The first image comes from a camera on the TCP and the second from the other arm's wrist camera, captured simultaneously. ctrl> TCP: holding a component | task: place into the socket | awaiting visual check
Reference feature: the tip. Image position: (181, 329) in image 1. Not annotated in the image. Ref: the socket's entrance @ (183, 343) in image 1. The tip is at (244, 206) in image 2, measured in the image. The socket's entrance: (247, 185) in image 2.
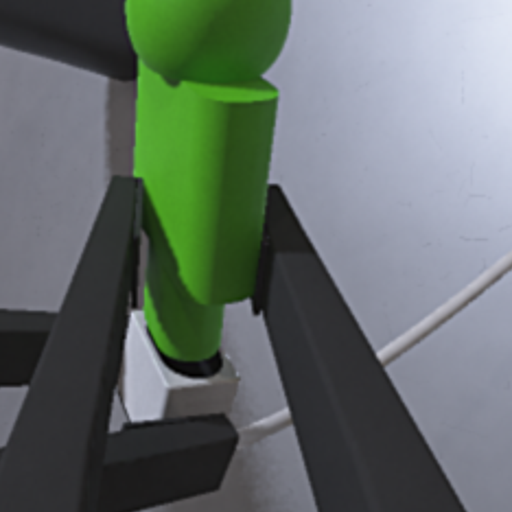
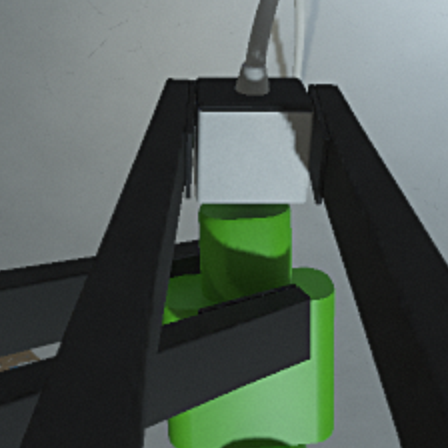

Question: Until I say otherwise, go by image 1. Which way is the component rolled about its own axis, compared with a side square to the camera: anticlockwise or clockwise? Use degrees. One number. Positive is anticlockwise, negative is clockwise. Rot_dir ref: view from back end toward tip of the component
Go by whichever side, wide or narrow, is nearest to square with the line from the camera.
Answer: 23

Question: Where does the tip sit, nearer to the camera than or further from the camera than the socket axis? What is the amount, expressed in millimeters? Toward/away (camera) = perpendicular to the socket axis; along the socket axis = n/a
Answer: 1.6 mm nearer

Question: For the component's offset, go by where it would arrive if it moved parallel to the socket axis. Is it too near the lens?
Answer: Yes

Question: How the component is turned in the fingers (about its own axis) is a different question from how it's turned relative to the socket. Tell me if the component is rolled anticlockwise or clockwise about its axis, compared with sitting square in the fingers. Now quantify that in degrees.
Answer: 18° anticlockwise

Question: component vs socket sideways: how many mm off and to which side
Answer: 1.3 mm, left

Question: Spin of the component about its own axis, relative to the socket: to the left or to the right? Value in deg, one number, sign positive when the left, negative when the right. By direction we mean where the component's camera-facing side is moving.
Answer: 2

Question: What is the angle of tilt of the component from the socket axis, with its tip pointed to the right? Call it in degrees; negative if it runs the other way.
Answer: 7

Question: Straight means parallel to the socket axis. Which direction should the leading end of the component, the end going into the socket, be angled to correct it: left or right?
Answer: left
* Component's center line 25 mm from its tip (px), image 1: (188, 236)
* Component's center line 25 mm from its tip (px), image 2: (246, 295)
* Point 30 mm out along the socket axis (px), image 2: (241, 285)
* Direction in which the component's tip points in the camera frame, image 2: [-0.04, -0.97, -0.22]
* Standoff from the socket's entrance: 4.8 mm
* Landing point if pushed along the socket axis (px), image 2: (245, 188)
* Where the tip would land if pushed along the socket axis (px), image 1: (177, 346)
